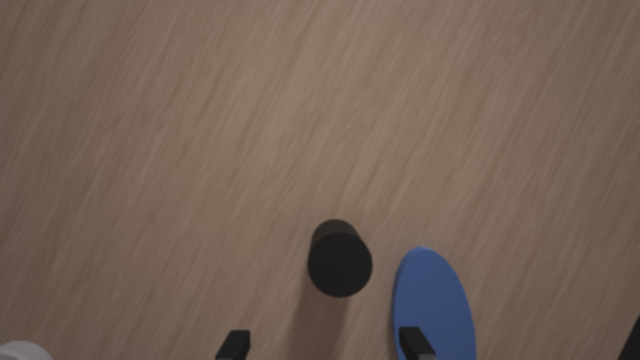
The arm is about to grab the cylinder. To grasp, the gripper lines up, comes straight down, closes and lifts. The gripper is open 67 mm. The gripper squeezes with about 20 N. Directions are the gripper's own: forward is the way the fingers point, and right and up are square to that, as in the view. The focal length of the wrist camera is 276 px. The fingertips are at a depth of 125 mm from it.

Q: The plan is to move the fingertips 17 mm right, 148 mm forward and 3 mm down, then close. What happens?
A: It's held firmly, and lifts cleanly.

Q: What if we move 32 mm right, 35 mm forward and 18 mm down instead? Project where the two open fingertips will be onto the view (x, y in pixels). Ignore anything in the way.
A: [322, 335] and [437, 332]

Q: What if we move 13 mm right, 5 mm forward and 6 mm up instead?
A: [281, 320] and [423, 317]
